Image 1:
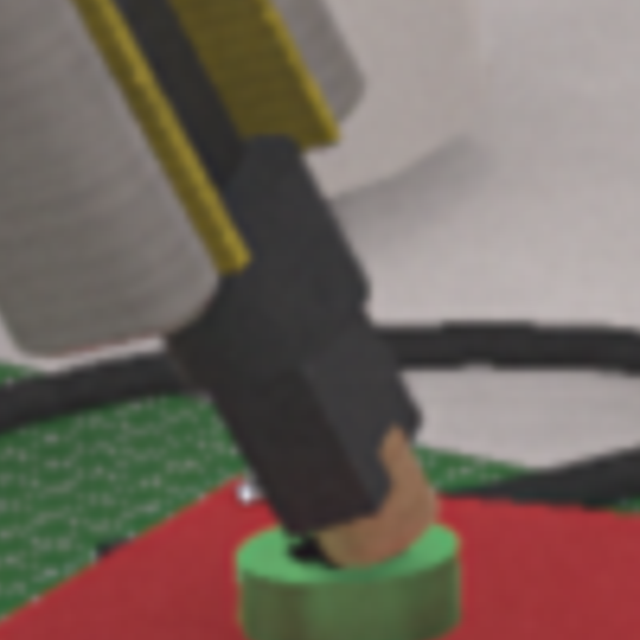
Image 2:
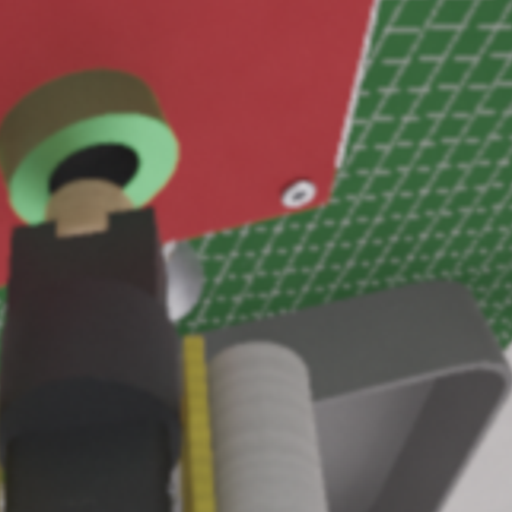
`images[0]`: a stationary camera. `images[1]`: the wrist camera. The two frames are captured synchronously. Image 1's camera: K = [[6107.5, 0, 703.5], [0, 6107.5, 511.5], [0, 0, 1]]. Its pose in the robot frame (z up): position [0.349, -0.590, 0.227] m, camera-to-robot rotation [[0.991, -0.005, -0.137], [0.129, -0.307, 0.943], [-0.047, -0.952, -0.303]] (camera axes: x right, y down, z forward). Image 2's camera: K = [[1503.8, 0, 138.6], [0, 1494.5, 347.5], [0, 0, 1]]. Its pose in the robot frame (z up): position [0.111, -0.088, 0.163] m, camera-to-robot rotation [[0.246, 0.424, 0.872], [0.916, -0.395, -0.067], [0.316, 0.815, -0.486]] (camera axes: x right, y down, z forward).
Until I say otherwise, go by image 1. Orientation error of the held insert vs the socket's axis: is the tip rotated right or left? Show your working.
Tip at (385, 533)
20 mm back along its center line: (283, 343)
If it were straight, that would be at (370, 309)
The difference has a component of 89.7 px left
At about 11.82 px/mm, that's 89.7 / 11.82 = 7.6 mm
Its back end leans asin(7.6 / 20) = 22° that way, so its tip points right
So: right
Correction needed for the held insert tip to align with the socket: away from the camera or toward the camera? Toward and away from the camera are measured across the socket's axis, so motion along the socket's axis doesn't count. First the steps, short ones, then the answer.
Image 1: tip at (385, 533), socket at (347, 548)
Image 2: tip at (90, 215), socket at (94, 174)
Let g be the gap along the axis, d the offset away from image 1's camera, and s the offset to the right in image 1
s ≈ 3.4 mm
In image 1 it looks 1.1 mm out along the axis: 0.95 g + 0.31 d = 1.1
In image 2 it looks -2.1 mm across the axis (right is positive): 0.97 d + 0.26 s = -2.1
Solving: g = 2.2 mm, d = -3.1 mm
So: away
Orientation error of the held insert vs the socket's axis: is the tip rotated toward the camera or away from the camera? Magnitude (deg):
away, 8 deg
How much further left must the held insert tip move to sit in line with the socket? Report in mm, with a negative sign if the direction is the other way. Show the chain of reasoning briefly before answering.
Tip at (385, 533), socket at (347, 548)
Gap along the axis ≈ 2.1 mm
Pushed straight in, it lands at (387, 556)
Its miss has a component of 39.1 px right
Scale that way ≈ 11.61 px/mm
Offset = 39.1 / 11.61 = 3.4 mm
So: +3.4
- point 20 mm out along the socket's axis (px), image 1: (332, 326)
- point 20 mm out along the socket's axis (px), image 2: (153, 320)
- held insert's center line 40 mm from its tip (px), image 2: (87, 481)
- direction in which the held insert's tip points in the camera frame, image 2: [-0.02, -0.68, 0.73]
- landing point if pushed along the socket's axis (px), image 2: (85, 201)
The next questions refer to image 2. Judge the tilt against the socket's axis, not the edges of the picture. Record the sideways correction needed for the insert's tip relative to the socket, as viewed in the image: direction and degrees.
Left, 13°
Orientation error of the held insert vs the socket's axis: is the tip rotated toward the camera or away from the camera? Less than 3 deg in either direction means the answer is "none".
away
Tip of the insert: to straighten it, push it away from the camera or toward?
Toward
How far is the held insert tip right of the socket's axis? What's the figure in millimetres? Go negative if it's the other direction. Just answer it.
-2.1
